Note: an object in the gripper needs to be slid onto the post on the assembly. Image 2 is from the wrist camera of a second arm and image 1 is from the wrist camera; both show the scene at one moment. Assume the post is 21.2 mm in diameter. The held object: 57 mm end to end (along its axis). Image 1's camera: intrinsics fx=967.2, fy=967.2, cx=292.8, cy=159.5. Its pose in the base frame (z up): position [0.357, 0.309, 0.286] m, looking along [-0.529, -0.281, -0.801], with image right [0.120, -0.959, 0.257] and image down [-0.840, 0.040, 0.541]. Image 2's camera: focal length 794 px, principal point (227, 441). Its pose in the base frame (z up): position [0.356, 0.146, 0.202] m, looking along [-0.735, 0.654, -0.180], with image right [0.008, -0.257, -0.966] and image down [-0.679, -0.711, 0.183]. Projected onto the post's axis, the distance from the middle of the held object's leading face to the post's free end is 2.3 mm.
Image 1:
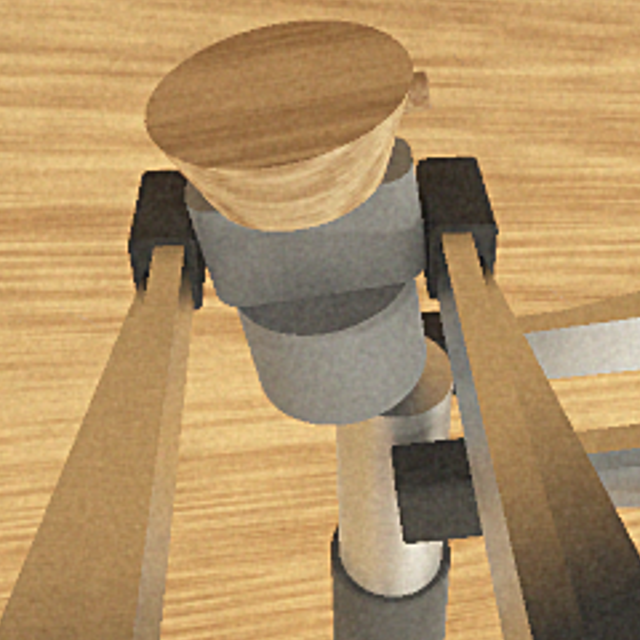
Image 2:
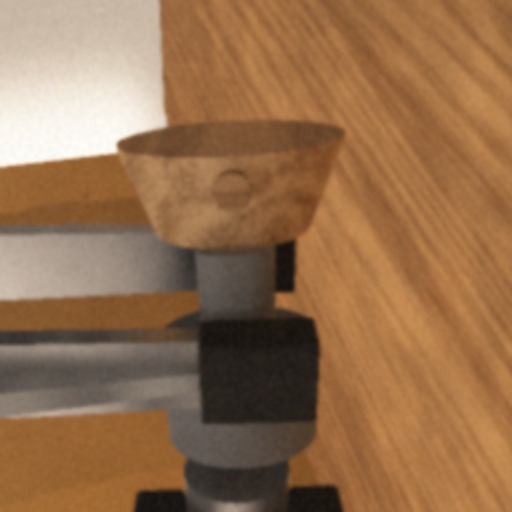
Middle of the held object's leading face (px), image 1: (341, 357)
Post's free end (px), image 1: (393, 371)
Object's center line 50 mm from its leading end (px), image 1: (287, 129)
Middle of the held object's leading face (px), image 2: (243, 430)
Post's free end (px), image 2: (236, 468)
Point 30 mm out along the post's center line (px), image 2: (232, 336)
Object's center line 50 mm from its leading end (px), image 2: (231, 181)
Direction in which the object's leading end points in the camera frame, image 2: [0.05, 0.87, 0.49]
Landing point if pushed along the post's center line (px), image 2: (243, 439)
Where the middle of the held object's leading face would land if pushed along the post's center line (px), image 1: (341, 366)

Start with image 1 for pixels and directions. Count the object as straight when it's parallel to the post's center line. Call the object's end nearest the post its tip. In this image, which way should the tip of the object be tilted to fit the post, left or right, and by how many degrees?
Left, 8 degrees

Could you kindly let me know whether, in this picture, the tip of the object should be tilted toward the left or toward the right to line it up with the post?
The tip should be tilted toward the left.

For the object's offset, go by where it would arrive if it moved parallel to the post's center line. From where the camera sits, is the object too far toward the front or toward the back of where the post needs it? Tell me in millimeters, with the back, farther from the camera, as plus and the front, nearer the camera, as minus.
+0.9 mm

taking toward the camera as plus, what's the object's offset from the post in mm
-0.9 mm

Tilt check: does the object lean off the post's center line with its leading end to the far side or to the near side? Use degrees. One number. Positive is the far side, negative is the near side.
2

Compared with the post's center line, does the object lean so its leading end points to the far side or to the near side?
Far side

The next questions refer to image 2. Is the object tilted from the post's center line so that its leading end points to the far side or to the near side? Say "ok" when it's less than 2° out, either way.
Near side

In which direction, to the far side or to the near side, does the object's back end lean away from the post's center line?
Far side

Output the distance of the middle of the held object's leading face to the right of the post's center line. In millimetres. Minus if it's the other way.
1.5
